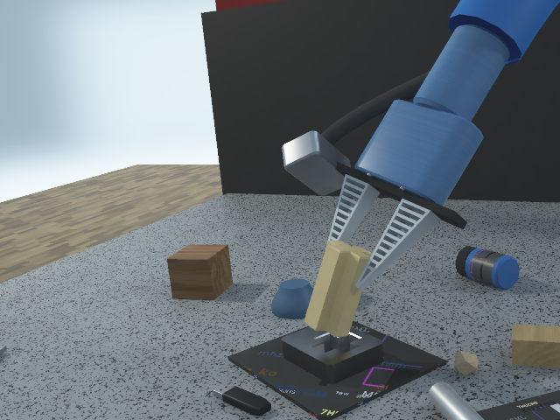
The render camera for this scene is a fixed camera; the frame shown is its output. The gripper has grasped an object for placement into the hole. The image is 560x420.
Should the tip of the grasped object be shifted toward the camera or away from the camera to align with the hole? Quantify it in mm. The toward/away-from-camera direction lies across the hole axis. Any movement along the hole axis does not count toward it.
away, 4.9 mm

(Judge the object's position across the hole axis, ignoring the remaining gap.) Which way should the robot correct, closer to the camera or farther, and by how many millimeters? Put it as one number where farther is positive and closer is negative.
+4.9 mm

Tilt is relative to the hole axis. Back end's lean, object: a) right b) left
a

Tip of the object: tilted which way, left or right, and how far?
21° to the left

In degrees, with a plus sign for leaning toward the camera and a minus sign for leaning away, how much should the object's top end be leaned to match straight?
+2°

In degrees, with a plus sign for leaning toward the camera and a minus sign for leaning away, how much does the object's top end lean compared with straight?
-2°
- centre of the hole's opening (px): (336, 342)
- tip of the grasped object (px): (326, 326)
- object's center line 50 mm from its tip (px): (345, 265)
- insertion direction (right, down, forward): [0.10, 0.97, 0.23]
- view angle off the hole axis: 65°
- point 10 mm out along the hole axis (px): (335, 330)
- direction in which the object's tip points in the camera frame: [-0.27, 0.94, 0.20]
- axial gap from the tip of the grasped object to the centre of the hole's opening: 15.4 mm
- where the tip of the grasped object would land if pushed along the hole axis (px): (327, 345)
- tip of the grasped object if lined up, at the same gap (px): (335, 323)
